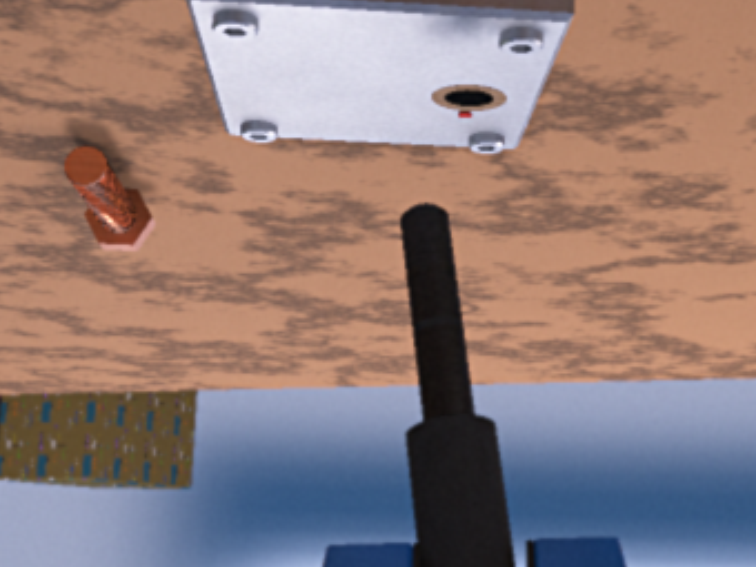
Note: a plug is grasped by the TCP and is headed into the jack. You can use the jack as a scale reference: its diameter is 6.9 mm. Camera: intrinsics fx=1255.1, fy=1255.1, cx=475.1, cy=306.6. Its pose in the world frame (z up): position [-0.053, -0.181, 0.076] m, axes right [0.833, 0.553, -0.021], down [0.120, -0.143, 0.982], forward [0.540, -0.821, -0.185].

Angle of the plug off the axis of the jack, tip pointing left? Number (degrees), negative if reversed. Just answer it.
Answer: 8

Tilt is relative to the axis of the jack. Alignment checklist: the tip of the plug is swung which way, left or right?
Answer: left

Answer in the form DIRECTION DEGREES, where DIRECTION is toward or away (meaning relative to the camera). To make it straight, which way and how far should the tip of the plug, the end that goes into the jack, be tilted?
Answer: toward 15

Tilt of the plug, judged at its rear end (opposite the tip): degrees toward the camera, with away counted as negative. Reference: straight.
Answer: 15°

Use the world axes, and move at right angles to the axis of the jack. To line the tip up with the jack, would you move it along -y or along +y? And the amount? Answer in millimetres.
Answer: -y, 3.0 mm

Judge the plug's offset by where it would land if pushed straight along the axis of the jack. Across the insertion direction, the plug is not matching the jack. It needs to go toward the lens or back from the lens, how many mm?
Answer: Back from the lens, 7.0 mm.

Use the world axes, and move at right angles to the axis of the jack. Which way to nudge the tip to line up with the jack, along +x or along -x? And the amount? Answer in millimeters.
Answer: +x, 8.5 mm

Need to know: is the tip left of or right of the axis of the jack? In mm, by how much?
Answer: Left, 5.6 mm

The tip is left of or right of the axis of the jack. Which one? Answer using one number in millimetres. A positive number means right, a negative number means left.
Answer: -5.6

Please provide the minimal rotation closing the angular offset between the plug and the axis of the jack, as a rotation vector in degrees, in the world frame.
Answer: [17, 1, 0]

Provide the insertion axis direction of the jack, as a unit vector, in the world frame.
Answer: [0.00, 0.00, -1.00]

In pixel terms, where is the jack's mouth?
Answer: (469, 98)

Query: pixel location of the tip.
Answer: (423, 211)

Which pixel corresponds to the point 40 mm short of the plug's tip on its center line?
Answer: (460, 512)

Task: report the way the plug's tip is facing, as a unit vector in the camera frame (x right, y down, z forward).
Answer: [-0.12, -0.90, 0.43]

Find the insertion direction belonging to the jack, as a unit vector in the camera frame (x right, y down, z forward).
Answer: [0.02, -0.98, 0.19]

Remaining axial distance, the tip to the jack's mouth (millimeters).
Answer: 18.1 mm

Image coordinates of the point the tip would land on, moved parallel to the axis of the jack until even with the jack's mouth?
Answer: (427, 78)
